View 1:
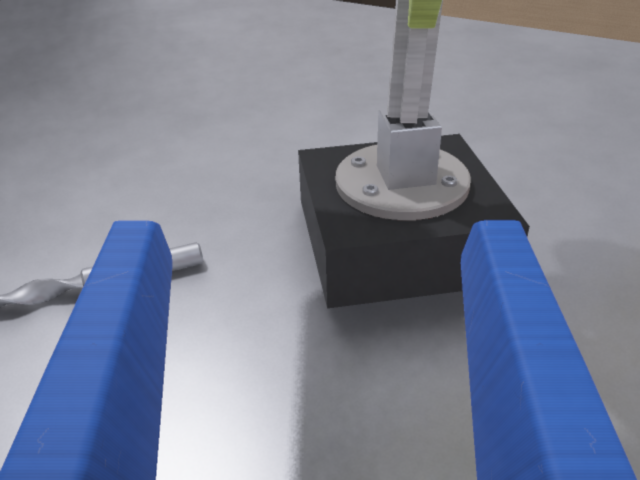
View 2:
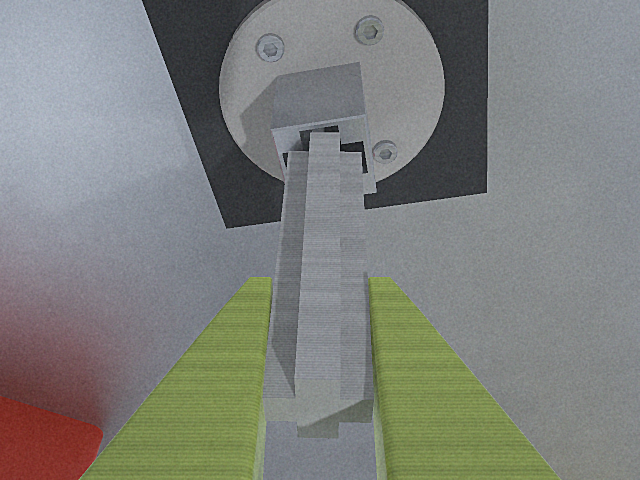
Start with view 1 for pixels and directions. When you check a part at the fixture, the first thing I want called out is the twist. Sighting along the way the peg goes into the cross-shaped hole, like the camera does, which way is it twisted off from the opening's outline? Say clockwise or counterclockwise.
clockwise
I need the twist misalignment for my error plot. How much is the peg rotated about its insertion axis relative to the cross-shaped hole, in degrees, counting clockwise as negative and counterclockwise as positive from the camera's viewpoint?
-10°
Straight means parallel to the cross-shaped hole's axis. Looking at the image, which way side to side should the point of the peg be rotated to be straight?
Right
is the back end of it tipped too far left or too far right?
right
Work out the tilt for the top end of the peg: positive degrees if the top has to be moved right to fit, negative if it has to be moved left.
-2°
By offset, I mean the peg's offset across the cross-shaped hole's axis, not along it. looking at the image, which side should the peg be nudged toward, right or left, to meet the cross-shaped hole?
right
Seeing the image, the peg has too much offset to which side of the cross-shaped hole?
The left
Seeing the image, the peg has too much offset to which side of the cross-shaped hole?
The left
